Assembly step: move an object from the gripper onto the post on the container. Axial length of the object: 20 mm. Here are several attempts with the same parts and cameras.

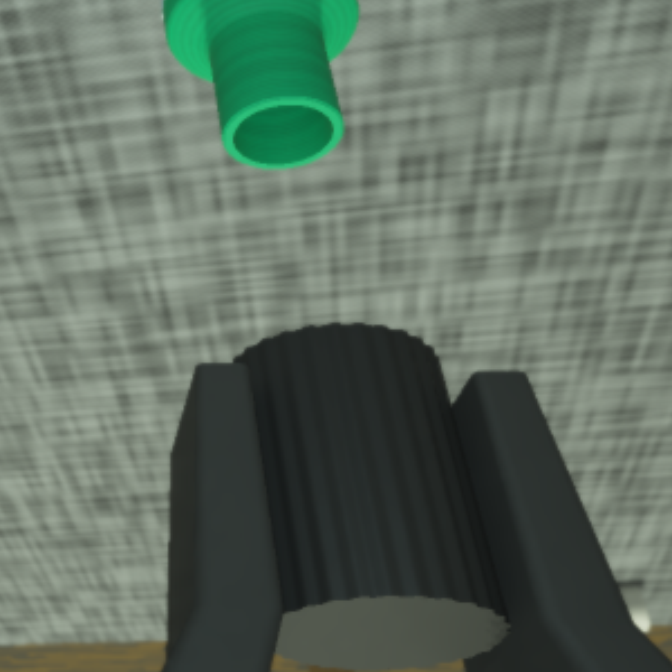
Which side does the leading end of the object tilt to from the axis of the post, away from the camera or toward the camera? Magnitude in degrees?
0.0°
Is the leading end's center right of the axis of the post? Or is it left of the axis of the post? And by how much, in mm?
0.0 mm
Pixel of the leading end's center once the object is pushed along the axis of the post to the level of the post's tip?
[282, 135]
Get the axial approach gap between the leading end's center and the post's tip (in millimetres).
24.7 mm

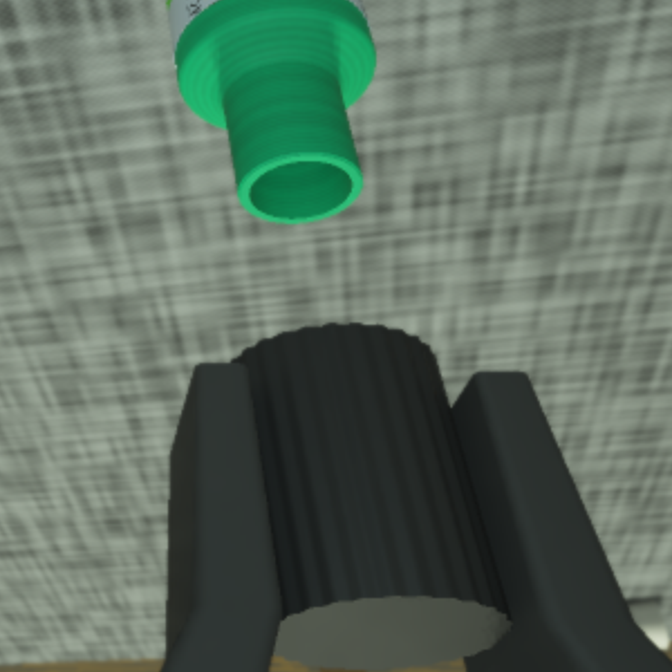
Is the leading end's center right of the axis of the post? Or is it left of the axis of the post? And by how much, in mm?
left, 0.9 mm
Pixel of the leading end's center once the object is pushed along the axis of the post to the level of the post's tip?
[289, 183]
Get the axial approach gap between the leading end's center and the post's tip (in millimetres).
19.0 mm

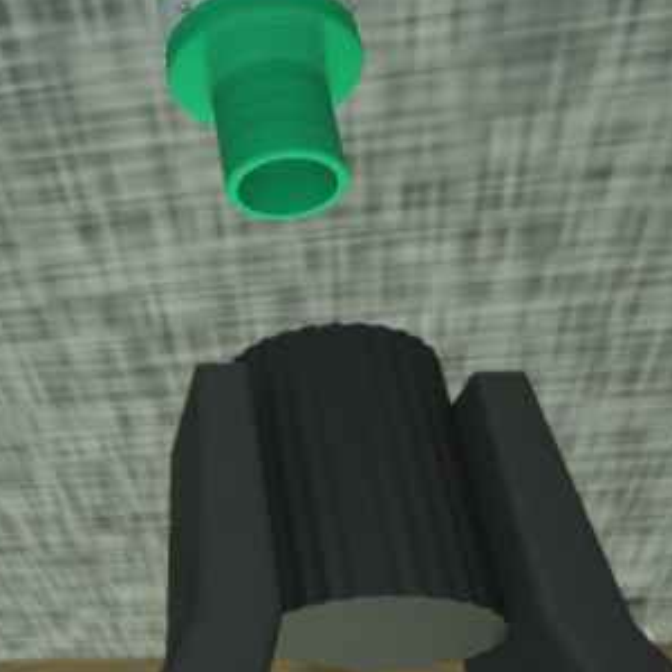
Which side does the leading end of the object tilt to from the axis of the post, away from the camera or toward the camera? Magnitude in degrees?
0.0°
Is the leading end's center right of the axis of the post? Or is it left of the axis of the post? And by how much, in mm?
right, 0.5 mm
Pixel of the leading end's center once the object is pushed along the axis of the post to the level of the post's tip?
[290, 174]
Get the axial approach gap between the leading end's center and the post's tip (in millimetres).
20.0 mm

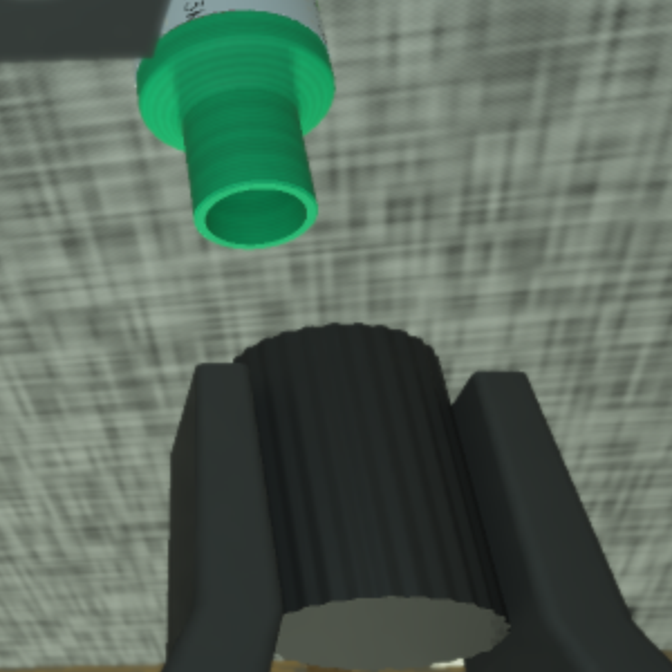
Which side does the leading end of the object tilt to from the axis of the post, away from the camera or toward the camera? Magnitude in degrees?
toward, 0.1°
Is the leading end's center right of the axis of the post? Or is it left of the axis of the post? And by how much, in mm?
right, 3.8 mm
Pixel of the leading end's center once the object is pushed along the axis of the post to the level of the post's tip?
[295, 198]
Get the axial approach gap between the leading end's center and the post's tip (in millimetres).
17.3 mm

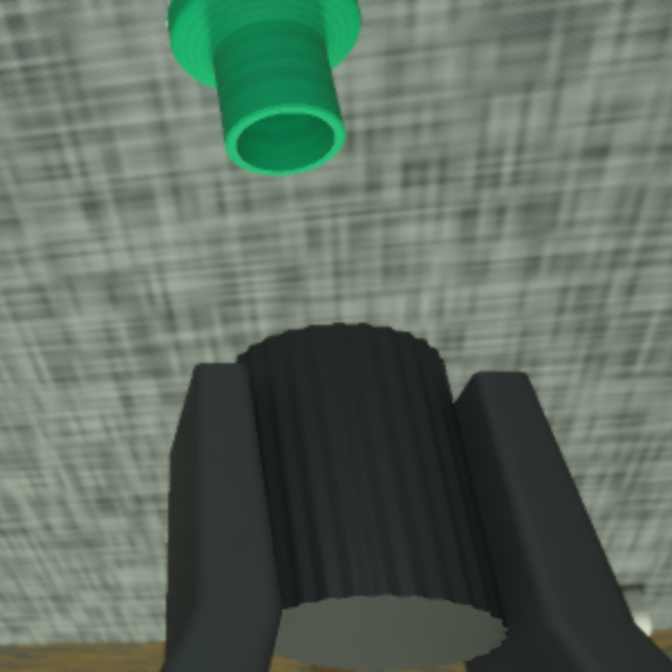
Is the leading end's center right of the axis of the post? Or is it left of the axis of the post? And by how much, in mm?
right, 0.4 mm
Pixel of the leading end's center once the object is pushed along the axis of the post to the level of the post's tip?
[287, 131]
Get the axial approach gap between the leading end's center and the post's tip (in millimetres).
25.2 mm

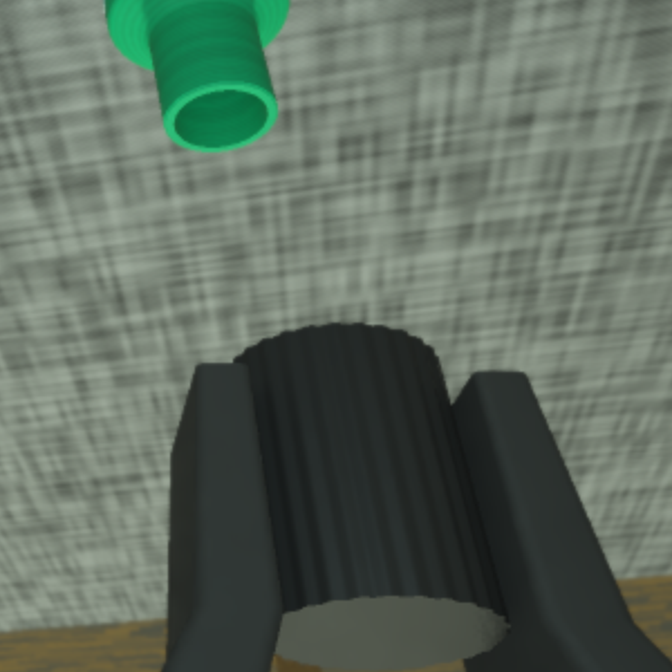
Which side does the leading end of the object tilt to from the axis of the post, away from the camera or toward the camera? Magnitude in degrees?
away, 1.0°
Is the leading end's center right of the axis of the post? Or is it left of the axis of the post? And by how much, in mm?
right, 4.2 mm
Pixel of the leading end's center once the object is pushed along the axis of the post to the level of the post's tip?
[260, 98]
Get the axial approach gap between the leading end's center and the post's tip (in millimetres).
29.2 mm

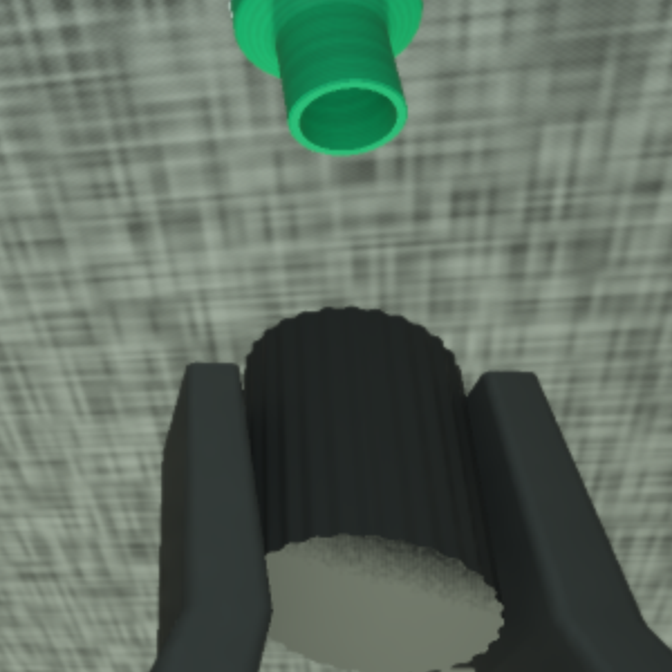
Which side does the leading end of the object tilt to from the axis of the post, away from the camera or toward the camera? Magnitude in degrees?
away, 10.4°
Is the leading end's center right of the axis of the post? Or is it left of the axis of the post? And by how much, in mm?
left, 4.0 mm
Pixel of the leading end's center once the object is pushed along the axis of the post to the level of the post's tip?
[304, 116]
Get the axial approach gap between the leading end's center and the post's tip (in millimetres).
28.9 mm

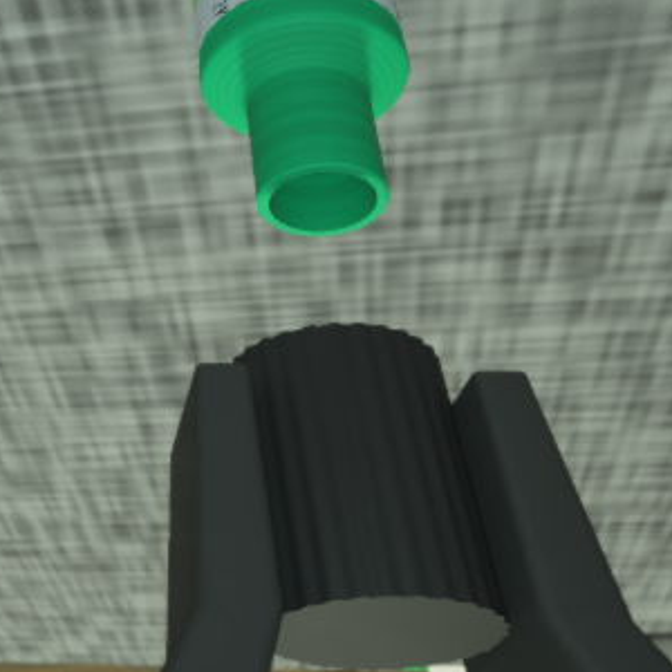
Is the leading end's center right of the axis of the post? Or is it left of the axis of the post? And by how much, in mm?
left, 1.5 mm
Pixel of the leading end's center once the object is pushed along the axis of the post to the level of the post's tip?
[306, 213]
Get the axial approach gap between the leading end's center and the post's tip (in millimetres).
15.7 mm
